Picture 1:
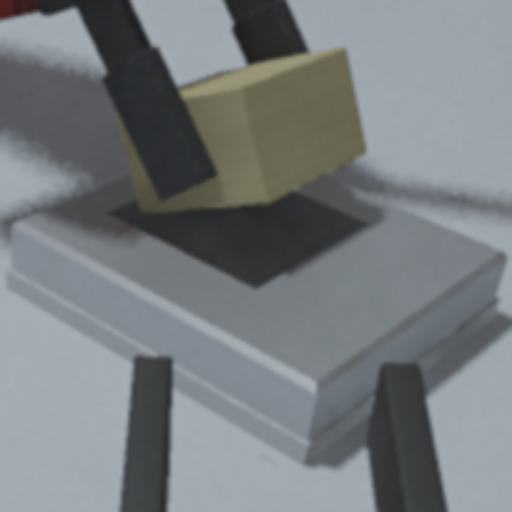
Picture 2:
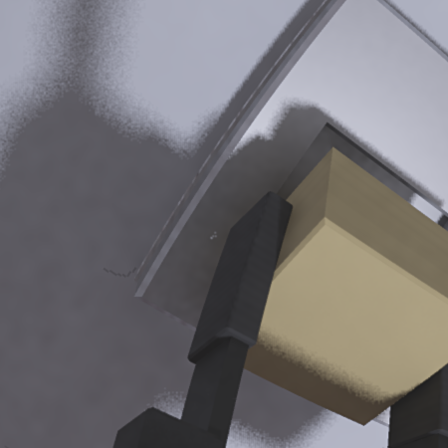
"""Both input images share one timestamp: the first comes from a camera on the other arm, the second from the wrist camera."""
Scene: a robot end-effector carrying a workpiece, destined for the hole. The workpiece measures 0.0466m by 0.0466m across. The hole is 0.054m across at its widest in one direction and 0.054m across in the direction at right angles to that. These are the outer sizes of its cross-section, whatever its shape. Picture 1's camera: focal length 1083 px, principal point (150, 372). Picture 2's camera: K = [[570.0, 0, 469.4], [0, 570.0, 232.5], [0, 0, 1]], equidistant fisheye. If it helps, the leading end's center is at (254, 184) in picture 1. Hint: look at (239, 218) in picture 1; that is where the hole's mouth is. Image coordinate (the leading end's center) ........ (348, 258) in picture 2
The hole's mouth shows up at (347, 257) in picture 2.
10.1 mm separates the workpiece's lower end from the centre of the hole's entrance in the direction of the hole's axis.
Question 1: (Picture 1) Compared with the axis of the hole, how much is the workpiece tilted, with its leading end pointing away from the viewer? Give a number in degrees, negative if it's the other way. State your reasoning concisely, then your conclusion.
If it were straight, the workpiece would be seen about 64° from end-on
It's seen about 80° from end-on
Its back end leans 80 - 64 = 16° away from the viewer, so its leading end points toward the viewer
=> -16
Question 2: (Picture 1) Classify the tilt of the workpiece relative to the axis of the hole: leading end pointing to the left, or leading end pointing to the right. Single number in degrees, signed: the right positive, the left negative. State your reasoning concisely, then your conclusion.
Leading end at (254, 184)
30 mm back along its center line: (229, 79)
If it were straight, that would be at (268, 83)
The difference has a component of 40.2 px to the left
At about 3.7 px/mm, that's 40.2 / 3.7 = 10.9 mm
Its back end leans asin(10.9 / 30) = 21° that way, so its leading end points to the right
=> 21
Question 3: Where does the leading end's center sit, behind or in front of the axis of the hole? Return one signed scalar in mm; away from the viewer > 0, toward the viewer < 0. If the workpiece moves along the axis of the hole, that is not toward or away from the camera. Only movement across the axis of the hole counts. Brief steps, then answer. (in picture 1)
Picture 1: leading end at (254, 184), hole at (239, 218)
Picture 2: leading end at (348, 258), hole at (347, 257)
Let g be the gap along the axis, d the offset away from picture 1's camera, and s the offset to the right in picture 1
s ≈ 2.9 mm
In picture 1 it looks 10.1 mm out along the axis: 0.88 g + 0.47 d = 10.1
In picture 2 it looks 0.4 mm out along the axis: 0.38 g - 0.61 d - 0.7 s = 0.4
Solving: g = 10.2 mm, d = 2.4 mm
=> 2.4
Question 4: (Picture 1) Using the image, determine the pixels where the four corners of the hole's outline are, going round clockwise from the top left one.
(106, 213), (225, 160), (369, 224), (256, 289)
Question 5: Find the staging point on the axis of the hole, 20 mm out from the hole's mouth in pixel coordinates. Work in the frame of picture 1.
(247, 154)
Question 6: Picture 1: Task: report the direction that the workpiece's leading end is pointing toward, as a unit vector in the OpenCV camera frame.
[0.26, 0.92, 0.31]
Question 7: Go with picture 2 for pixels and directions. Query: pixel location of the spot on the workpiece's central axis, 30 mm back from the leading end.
(346, 341)
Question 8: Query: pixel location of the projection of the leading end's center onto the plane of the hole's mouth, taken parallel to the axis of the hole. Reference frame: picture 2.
(339, 248)
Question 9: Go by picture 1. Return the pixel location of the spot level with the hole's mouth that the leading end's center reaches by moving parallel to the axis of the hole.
(249, 216)
